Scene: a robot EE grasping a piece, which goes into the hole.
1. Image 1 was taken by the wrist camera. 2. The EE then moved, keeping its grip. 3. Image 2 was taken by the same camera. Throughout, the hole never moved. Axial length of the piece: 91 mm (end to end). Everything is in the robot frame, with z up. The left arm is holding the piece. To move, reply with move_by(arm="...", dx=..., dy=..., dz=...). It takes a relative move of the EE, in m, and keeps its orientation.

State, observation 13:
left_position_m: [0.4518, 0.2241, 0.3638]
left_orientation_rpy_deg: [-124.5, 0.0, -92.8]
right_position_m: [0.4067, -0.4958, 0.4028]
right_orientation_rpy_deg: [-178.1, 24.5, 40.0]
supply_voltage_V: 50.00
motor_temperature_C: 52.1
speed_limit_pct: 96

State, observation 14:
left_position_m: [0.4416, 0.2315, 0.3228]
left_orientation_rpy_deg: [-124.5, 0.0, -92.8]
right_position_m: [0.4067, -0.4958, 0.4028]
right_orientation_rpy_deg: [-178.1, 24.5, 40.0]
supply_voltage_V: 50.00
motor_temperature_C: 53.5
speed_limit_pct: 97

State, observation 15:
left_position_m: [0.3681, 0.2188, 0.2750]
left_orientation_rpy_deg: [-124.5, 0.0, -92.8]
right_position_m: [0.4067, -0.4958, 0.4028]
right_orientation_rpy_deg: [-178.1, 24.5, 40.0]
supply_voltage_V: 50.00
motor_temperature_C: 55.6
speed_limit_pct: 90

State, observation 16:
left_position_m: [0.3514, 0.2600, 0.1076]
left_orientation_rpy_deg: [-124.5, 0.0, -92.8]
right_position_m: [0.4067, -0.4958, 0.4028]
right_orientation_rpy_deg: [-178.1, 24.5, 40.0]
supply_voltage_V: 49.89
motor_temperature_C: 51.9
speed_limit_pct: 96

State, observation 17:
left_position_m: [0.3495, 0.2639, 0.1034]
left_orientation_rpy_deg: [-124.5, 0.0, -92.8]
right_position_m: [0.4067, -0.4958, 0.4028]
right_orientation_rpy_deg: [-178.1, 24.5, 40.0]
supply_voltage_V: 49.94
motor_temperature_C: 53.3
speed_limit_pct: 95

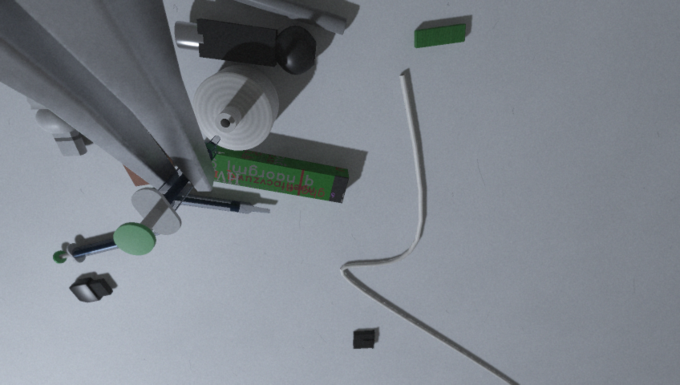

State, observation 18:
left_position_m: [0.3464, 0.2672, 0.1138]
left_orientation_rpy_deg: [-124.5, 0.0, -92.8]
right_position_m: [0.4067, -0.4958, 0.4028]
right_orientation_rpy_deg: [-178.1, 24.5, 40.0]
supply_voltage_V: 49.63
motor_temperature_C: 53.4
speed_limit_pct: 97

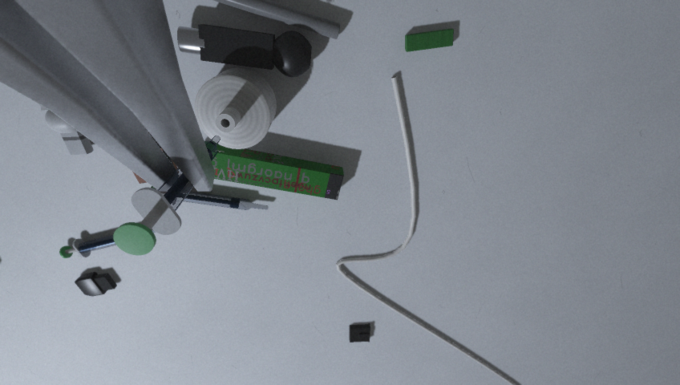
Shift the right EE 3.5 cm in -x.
move_by(arm="right", dx=-0.0350, dy=0.0000, dz=0.0000)
